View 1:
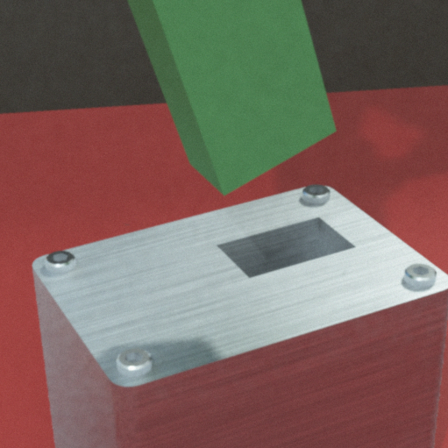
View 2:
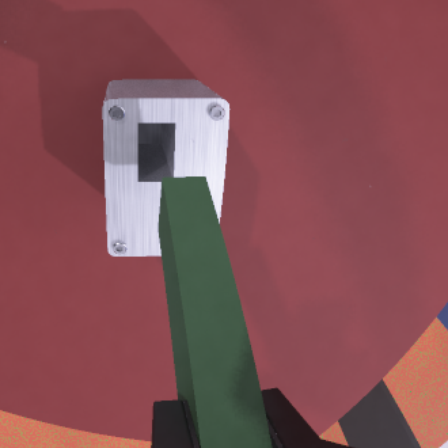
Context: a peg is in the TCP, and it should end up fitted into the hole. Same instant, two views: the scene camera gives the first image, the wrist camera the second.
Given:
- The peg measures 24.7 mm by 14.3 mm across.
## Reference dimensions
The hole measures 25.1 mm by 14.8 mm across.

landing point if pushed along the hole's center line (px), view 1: x=261, y=270
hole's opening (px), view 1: x=285, y=246
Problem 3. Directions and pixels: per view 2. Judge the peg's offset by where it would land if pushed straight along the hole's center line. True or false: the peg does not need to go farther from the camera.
True
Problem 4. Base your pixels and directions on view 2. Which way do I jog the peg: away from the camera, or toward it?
toward
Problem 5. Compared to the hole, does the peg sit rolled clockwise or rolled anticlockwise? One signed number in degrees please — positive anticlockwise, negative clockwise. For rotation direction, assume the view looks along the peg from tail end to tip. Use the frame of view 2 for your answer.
0.0
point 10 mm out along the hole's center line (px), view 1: x=286, y=204
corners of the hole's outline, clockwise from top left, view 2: x=138, y=122, x=175, y=122, x=173, y=181, x=138, y=182
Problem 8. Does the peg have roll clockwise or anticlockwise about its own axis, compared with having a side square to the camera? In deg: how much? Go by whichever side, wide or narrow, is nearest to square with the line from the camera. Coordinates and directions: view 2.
13.6° clockwise
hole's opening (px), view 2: x=156, y=153
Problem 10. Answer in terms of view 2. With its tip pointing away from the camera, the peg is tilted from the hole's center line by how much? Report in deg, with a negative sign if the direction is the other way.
-17.5
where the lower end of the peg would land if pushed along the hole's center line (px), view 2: x=170, y=173
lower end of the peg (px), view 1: x=261, y=147
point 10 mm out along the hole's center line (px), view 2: x=158, y=161
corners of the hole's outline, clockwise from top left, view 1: x=216, y=245, x=319, y=217, x=356, y=247, x=249, y=278
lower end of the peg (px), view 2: x=180, y=203
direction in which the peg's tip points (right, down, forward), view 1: [0.31, 0.73, 0.61]
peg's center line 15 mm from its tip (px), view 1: x=240, y=82
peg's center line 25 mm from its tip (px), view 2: x=192, y=262
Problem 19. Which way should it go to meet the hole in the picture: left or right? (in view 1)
Right
